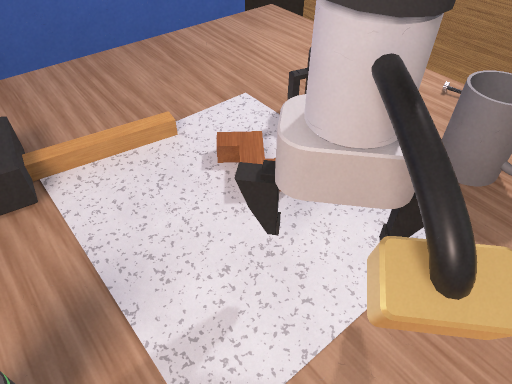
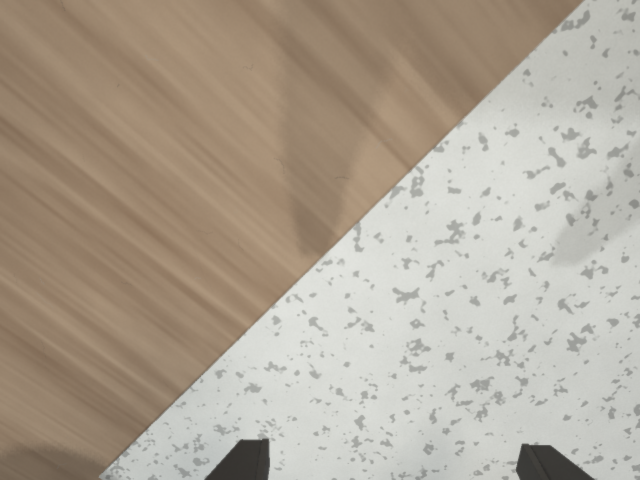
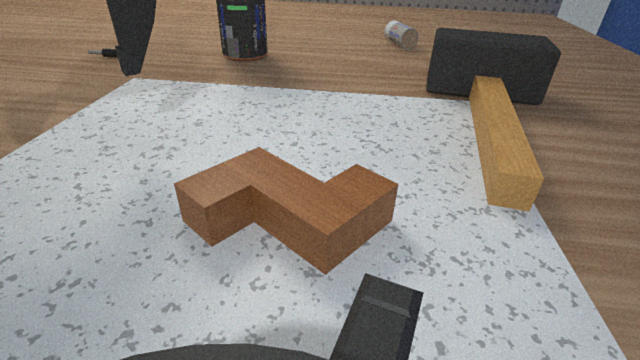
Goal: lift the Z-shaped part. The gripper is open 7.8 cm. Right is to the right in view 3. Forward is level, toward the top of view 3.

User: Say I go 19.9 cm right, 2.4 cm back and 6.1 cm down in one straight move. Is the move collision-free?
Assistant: No.
